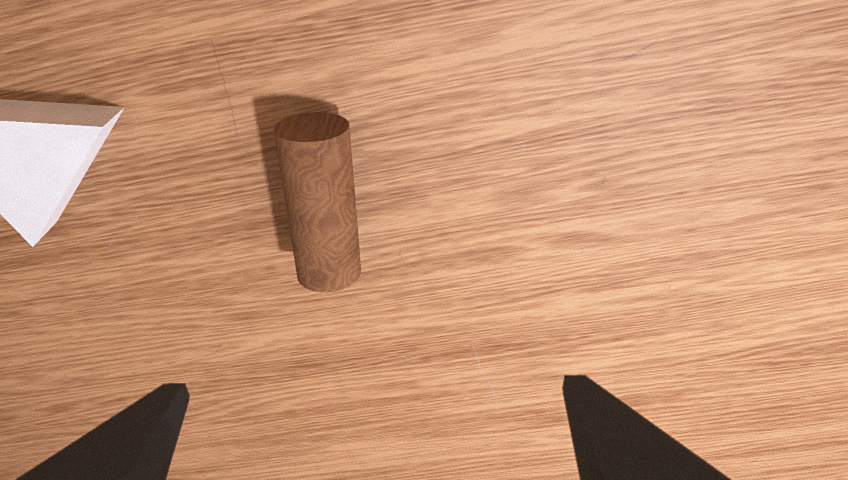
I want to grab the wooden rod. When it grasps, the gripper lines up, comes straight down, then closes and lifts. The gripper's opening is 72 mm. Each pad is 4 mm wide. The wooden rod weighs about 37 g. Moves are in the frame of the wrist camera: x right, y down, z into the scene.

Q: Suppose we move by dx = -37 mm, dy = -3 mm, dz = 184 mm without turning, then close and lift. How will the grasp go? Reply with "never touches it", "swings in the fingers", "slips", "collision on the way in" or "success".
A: never touches it

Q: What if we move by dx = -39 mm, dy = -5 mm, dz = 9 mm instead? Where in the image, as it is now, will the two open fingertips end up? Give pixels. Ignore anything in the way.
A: [18, 355] and [365, 348]

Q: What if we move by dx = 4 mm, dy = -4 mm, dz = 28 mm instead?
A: [251, 341] and [552, 335]
